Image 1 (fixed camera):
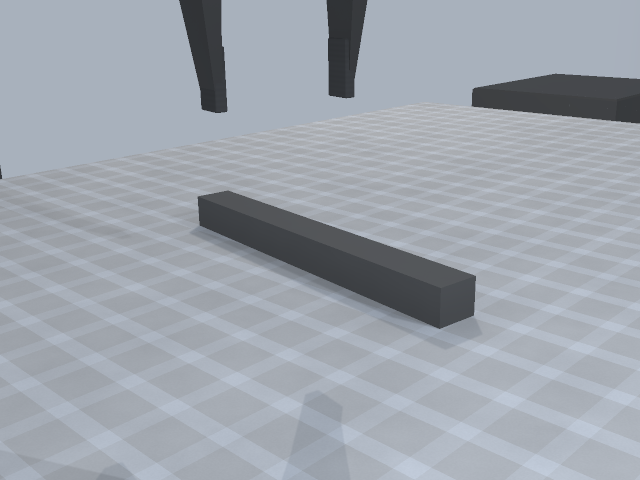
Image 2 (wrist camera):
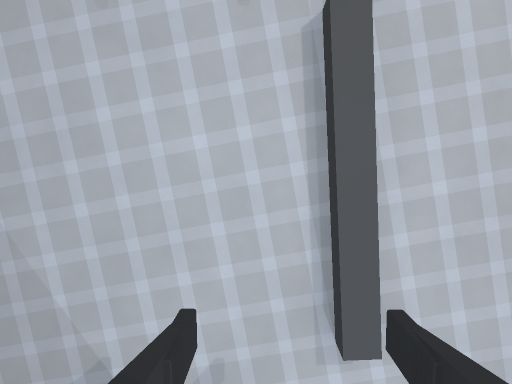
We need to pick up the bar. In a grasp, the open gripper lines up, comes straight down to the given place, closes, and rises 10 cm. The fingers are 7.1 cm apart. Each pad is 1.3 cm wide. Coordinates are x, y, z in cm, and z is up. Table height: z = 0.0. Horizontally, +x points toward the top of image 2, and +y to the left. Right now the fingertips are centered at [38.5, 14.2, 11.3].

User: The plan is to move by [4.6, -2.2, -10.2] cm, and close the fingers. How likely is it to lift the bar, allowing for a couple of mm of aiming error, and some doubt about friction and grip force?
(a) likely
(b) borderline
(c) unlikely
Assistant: c
